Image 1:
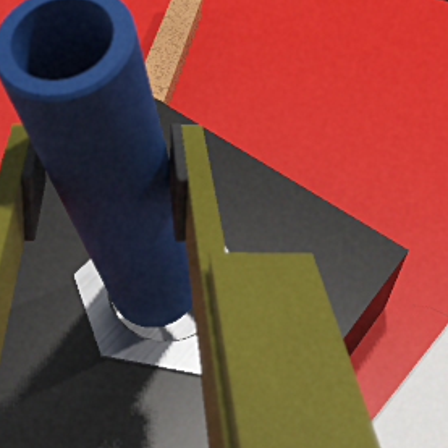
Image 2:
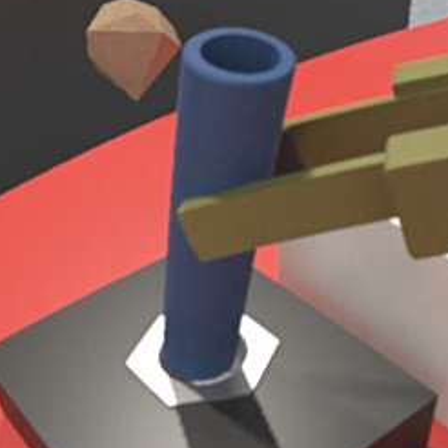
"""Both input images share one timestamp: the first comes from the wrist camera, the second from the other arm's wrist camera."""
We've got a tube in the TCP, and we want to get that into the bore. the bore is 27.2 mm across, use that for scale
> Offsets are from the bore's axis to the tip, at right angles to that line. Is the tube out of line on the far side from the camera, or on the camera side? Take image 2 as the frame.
On the camera side, 2.5 mm.
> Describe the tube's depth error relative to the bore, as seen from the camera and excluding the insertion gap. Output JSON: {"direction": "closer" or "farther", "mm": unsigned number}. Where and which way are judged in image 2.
{"direction": "closer", "mm": 2.5}
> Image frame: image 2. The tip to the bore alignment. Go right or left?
right
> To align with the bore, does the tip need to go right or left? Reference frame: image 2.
right
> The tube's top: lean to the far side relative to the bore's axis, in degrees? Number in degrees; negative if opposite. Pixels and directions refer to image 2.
-14
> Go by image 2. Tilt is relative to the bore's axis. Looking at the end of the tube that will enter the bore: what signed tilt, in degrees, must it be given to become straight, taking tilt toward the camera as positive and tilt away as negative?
14°
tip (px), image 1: x=154, y=283
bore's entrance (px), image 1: x=163, y=290
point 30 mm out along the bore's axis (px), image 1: x=169, y=217
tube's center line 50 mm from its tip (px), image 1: x=119, y=191
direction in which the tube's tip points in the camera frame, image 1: [0.17, 0.58, 0.80]
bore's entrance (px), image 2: x=202, y=351
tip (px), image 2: x=199, y=349
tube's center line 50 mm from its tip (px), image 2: x=213, y=232
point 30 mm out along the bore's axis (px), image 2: x=193, y=272
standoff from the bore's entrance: 0.32 cm
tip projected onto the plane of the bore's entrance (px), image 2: x=200, y=357
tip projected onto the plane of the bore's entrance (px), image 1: x=153, y=290
